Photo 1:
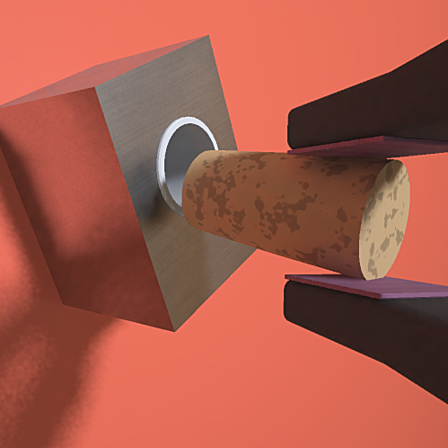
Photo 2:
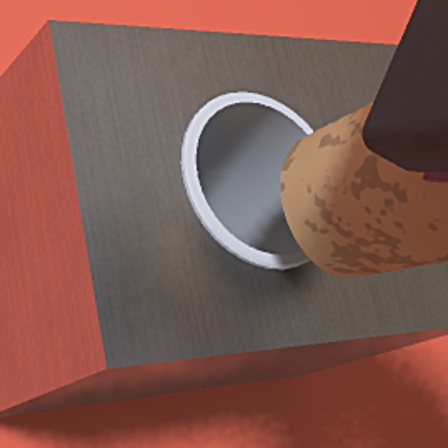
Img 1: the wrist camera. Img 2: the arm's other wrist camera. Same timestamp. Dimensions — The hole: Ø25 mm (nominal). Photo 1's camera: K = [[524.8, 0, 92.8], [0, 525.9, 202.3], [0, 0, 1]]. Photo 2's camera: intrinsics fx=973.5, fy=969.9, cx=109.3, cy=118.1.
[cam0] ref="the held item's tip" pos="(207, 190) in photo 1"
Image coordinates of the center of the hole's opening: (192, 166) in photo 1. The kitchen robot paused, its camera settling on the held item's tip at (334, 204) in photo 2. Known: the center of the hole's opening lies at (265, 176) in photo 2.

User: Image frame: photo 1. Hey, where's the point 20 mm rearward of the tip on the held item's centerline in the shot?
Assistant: (275, 202)

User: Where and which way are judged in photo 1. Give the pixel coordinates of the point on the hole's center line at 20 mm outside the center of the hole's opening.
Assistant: (254, 163)

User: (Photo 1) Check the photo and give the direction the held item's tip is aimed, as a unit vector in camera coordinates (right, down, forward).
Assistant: [-0.66, -0.16, 0.73]

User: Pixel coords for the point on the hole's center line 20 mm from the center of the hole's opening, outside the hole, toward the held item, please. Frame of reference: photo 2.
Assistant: (349, 126)

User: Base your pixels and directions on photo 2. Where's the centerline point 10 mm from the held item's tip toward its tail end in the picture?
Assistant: (388, 186)

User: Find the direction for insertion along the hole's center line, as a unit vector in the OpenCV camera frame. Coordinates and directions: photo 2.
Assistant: [-0.44, 0.39, 0.81]

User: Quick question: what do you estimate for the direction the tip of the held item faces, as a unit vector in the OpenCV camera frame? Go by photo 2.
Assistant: [-0.57, 0.32, 0.76]

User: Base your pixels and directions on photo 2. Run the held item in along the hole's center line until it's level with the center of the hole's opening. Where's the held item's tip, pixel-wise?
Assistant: (297, 223)

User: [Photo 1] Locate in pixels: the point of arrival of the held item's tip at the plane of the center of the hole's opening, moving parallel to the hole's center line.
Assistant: (180, 190)

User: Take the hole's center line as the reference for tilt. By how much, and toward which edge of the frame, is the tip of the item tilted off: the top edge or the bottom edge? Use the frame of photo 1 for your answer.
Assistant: 9° toward the top edge

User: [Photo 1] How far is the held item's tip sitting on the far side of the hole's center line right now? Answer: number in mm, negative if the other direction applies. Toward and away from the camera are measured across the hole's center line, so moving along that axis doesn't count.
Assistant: -5.6

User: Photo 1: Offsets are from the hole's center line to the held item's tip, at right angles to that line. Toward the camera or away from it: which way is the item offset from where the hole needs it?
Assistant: Toward

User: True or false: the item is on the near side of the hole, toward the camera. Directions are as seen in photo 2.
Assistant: False

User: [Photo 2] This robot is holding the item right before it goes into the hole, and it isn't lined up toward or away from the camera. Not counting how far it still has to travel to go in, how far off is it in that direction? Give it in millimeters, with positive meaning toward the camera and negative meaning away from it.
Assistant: -0.8 mm
